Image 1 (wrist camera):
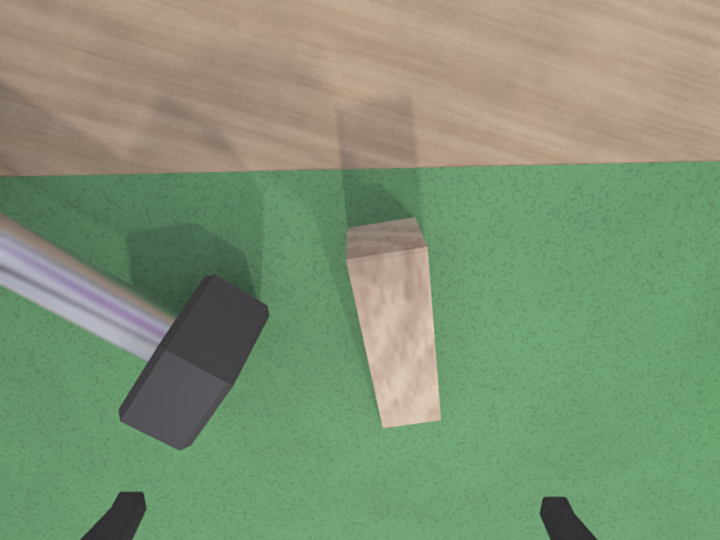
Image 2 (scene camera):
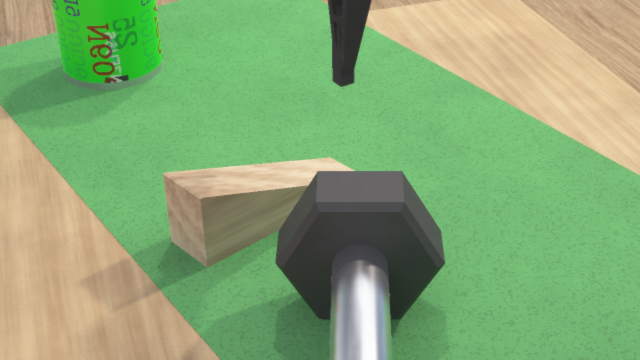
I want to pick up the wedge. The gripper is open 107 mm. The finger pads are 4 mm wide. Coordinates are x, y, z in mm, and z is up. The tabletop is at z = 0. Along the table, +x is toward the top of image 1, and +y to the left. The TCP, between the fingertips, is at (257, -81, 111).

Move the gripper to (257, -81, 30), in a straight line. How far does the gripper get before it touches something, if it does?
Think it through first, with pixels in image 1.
Path of the gripper's tip: (344, 502) to (348, 348)
Height above the table: 111 mm to 30 mm
After 48 mm, a finger hits the dumbbell at (182, 400).
Answer: About 48 mm
